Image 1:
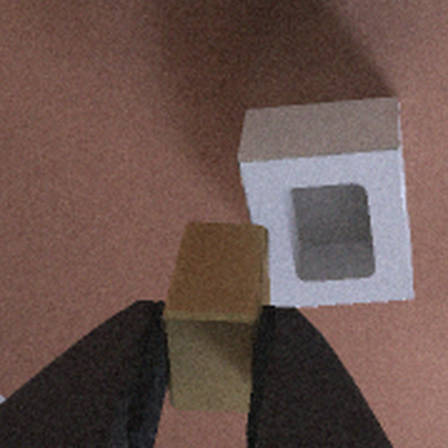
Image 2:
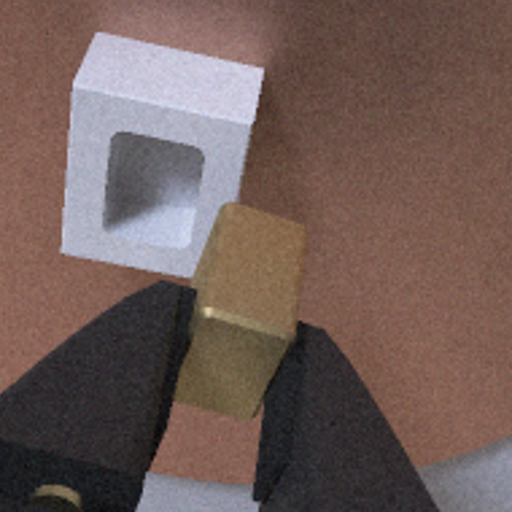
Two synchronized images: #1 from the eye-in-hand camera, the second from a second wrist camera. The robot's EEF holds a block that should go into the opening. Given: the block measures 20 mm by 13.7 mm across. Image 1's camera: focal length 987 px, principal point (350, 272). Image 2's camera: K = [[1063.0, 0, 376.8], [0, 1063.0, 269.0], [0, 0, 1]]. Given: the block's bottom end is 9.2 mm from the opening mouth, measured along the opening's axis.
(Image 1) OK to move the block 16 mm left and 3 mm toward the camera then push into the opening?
Not yet. That move goes the wrong way. Tilt the block's back end 2° away from the camera, pivoting on its leading end. Roll it 9° counterclockwise, as seen from its back end. Move the block 16 mm right and 3 mm toward the camera. Then slide it straight in.

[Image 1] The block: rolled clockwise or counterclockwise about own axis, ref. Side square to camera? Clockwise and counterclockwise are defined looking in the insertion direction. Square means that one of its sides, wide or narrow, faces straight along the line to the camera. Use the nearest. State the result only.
Counterclockwise
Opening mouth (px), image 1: (330, 234)
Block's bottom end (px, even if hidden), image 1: (228, 269)
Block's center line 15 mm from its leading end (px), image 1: (218, 328)
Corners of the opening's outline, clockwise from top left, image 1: (280, 189), (365, 182), (377, 277), (297, 283)
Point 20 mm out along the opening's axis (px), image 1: (326, 312)
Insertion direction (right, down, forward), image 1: [0.02, -0.64, 0.77]
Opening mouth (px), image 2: (152, 192)
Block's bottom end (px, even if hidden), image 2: (248, 256)
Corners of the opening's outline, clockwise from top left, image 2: (111, 128), (206, 148), (189, 251), (100, 233)
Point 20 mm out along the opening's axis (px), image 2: (127, 274)
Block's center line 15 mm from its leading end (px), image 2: (235, 325)
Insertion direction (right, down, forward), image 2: [0.02, -0.64, 0.77]
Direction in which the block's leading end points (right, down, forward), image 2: [0.03, -0.67, 0.74]
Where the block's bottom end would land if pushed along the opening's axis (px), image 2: (254, 220)
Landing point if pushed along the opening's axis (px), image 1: (234, 235)
